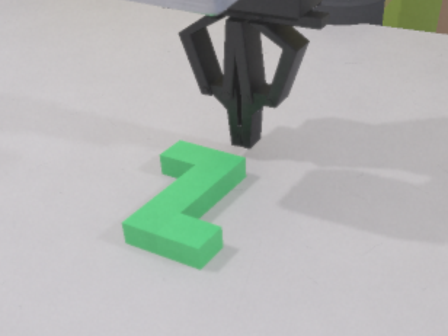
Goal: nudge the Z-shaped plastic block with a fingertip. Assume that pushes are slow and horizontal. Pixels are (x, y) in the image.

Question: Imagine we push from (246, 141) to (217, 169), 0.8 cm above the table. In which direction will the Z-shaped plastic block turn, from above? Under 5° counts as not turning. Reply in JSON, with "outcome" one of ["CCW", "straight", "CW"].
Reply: {"outcome": "straight"}
